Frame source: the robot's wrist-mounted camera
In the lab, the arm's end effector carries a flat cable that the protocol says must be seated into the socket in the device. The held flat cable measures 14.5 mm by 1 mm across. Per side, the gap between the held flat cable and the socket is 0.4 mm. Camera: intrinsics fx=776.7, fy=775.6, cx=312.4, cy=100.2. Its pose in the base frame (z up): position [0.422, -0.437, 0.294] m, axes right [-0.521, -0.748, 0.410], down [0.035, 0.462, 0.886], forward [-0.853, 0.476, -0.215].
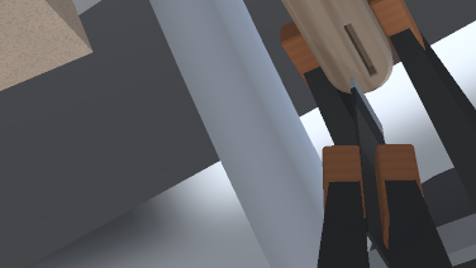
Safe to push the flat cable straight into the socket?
Yes. It's lined up and straight, so slide it straight in.
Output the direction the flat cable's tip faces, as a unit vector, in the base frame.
[-0.71, 0.14, -0.69]
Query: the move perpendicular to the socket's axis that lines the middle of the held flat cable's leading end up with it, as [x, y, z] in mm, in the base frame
[-0.1, 0.1, 0.2]
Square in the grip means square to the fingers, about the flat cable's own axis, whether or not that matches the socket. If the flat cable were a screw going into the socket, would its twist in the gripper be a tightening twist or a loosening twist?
It would be a loosening twist of 25 degrees.
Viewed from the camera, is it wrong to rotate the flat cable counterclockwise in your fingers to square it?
Yes
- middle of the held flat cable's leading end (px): (366, 102)
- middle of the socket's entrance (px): (360, 50)
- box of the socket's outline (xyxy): [343, 23, 377, 76]
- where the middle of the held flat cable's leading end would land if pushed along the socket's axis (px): (360, 49)
